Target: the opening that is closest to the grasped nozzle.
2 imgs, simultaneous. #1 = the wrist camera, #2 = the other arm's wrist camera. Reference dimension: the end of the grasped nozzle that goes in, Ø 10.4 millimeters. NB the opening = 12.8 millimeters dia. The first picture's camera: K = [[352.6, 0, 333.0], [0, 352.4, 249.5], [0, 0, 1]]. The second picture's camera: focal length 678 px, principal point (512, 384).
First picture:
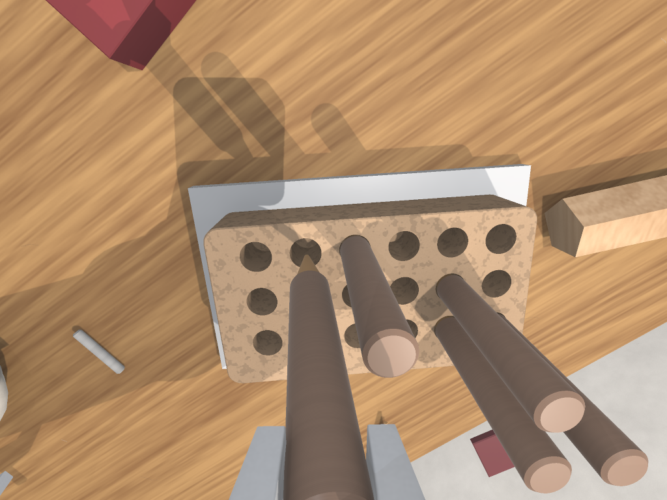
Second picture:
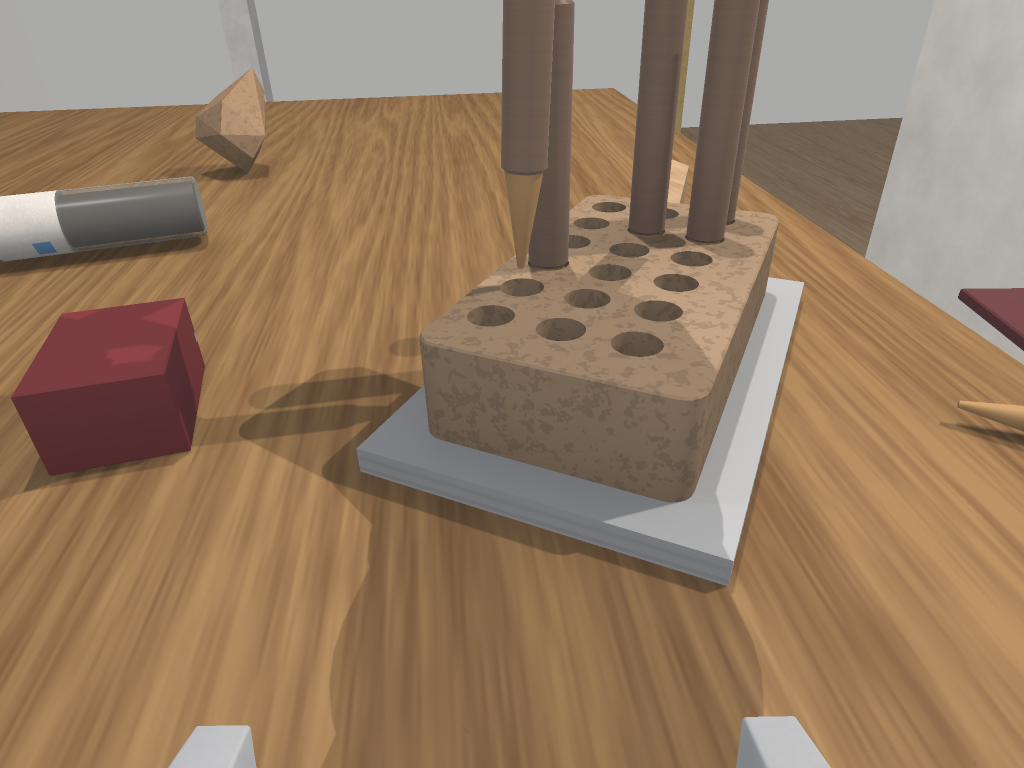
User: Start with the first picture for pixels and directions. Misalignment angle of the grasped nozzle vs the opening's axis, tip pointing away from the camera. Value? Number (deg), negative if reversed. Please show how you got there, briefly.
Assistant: Tip at (306, 257)
50 mm back along its center line: (313, 327)
If it were straight, that would be at (302, 324)
The difference has a component of 2.7 px away from the camera
At about 3.5 px/mm, that's 2.7 / 3.5 = 0.8 mm
Its rear end leans asin(0.8 / 50) = 1° that way, so its tip points towards the camera
Answer: -1
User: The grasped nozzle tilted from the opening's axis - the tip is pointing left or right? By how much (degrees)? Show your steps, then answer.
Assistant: Tip at (306, 257)
50 mm back along its center line: (313, 327)
If it were straight, that would be at (302, 324)
The difference has a component of 10.6 px right
At about 3.98 px/mm, that's 10.6 / 3.98 = 2.7 mm
Its rear end leans asin(2.7 / 50) = 3° that way, so its tip points left
Answer: left, 3 deg
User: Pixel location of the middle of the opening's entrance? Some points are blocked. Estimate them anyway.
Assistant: (305, 253)
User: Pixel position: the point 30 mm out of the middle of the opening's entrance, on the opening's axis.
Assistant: (303, 284)
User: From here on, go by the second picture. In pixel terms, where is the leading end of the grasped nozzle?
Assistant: (520, 267)
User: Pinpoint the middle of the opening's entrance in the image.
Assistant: (521, 287)
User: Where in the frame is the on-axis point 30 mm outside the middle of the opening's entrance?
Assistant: (520, 182)
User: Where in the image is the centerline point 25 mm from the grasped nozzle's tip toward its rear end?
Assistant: (523, 177)
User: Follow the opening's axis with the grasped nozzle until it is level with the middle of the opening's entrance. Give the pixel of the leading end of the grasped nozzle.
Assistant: (521, 286)
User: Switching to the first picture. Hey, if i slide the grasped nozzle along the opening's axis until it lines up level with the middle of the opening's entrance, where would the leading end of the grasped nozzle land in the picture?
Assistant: (307, 252)
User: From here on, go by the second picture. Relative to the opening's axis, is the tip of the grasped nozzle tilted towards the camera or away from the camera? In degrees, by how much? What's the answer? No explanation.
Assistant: towards, 2 deg
